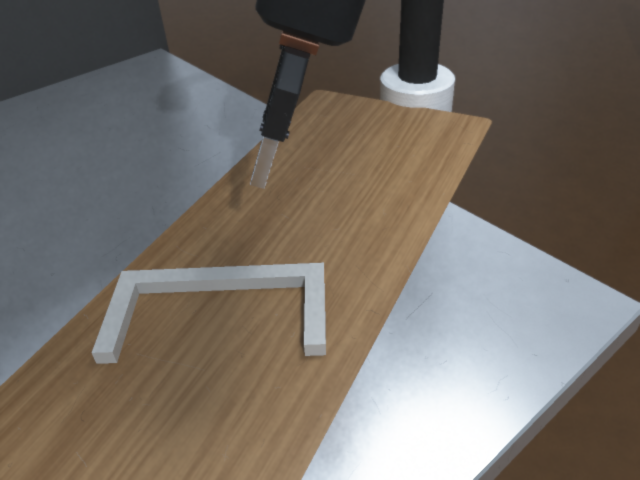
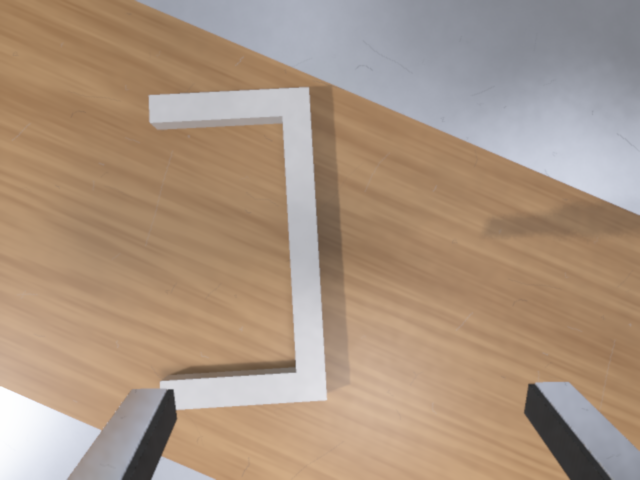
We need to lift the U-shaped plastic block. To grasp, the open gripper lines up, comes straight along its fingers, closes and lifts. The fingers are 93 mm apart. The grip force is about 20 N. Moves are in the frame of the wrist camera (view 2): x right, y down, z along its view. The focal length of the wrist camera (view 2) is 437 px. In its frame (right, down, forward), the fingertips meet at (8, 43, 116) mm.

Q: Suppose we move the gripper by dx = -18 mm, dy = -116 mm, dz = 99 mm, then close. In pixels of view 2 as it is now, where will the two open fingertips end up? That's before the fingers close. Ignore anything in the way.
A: (205, 91) and (394, 90)

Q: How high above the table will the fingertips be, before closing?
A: 32 mm

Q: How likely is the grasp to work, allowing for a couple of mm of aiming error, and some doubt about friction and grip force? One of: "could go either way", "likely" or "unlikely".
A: unlikely

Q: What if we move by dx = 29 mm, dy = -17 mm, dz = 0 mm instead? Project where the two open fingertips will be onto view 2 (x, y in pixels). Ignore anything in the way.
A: (286, 340) and (634, 335)

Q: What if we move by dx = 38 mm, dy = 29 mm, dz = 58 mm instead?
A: (318, 422) and (550, 418)
